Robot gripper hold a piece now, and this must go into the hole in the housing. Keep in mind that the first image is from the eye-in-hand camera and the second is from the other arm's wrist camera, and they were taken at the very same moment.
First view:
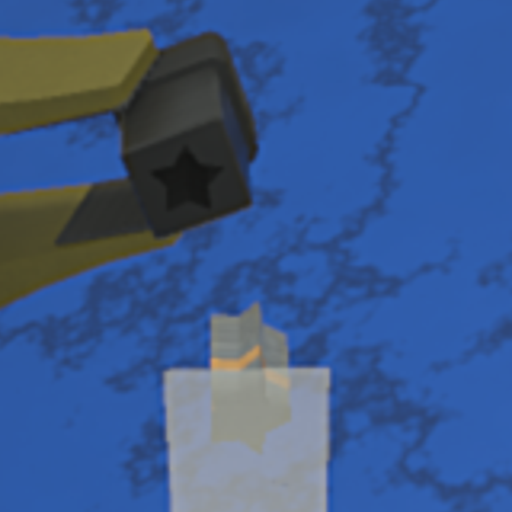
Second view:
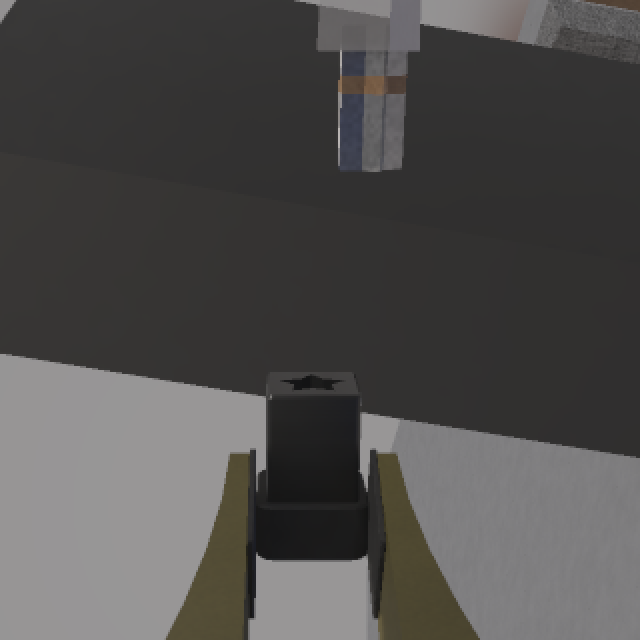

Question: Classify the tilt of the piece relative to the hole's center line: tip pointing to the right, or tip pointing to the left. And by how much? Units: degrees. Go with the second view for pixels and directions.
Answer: 0 degrees
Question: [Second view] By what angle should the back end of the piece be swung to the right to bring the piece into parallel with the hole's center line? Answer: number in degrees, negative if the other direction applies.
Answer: 0
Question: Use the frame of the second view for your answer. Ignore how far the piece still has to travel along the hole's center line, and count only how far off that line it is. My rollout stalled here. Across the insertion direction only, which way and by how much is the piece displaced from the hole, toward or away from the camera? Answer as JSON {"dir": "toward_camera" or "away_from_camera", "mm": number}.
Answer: {"dir": "away_from_camera", "mm": 4.3}
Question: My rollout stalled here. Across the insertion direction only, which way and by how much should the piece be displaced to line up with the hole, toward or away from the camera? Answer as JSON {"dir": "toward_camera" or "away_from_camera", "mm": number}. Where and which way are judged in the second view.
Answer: {"dir": "toward_camera", "mm": 4.3}
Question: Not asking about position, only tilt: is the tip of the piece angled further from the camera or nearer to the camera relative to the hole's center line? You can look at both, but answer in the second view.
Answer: further
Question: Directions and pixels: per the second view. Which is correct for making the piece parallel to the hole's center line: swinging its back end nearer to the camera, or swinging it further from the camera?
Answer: further
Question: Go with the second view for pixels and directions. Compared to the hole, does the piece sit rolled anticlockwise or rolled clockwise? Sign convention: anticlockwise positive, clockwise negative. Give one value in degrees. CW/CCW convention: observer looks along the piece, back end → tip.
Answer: -19
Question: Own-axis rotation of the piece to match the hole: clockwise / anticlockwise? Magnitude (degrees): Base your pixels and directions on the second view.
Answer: anticlockwise, 19 degrees
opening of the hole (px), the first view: (187, 181)
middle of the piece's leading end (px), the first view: (245, 334)
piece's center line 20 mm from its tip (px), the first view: (247, 433)
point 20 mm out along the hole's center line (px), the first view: (190, 257)
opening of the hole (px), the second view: (312, 383)
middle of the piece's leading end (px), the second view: (366, 168)
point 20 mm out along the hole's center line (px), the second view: (314, 238)
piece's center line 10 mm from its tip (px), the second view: (369, 89)
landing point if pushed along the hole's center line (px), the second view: (360, 376)
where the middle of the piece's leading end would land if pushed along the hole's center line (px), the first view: (235, 219)
